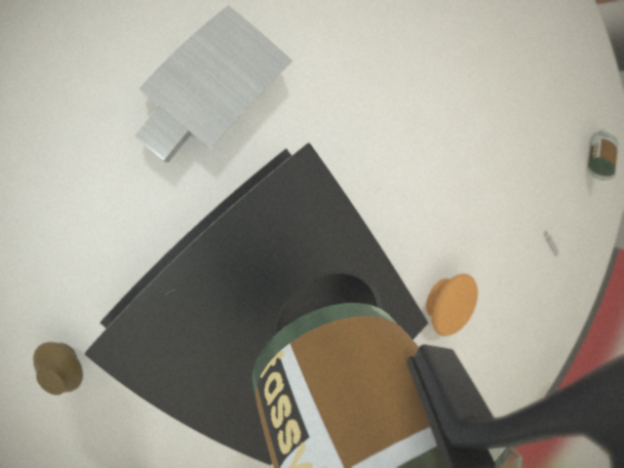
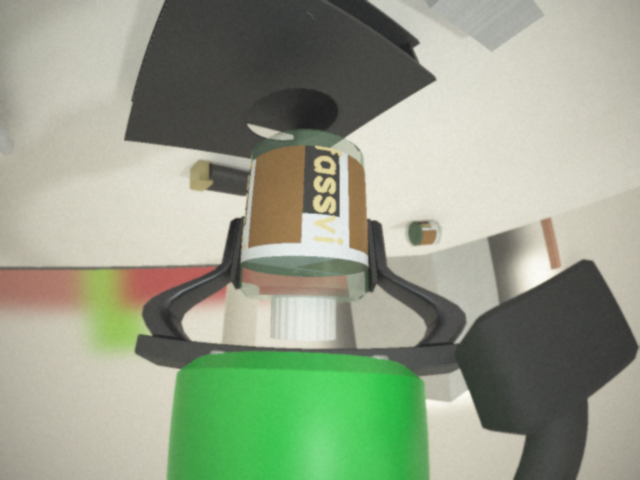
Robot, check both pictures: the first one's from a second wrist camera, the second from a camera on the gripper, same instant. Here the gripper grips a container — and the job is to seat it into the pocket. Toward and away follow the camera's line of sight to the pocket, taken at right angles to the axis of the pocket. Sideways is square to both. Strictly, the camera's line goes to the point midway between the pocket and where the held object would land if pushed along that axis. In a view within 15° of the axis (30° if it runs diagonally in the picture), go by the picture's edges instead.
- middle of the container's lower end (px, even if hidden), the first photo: (328, 363)
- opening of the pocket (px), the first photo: (331, 327)
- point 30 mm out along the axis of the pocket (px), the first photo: (378, 374)
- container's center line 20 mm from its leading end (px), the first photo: (361, 423)
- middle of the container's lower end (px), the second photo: (307, 157)
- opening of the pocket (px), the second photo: (292, 120)
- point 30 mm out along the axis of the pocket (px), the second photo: (300, 181)
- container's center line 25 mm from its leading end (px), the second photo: (305, 225)
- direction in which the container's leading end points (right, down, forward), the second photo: [0.02, -0.97, 0.25]
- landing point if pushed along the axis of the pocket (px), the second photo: (299, 96)
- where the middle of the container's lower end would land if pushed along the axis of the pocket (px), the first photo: (292, 317)
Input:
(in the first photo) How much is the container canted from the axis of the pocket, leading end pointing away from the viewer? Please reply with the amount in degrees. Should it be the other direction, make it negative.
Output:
-3.8
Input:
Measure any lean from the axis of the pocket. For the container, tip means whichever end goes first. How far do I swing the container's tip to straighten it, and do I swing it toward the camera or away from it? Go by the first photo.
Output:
3.8°, away from the camera
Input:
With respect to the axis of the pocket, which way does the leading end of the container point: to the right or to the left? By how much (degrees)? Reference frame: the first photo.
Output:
8.4° right
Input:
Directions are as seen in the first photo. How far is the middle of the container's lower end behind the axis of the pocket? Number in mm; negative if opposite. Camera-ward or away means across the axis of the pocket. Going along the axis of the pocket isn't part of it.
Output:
-14
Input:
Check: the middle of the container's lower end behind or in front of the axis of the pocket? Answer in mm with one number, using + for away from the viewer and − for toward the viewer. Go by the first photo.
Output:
-14
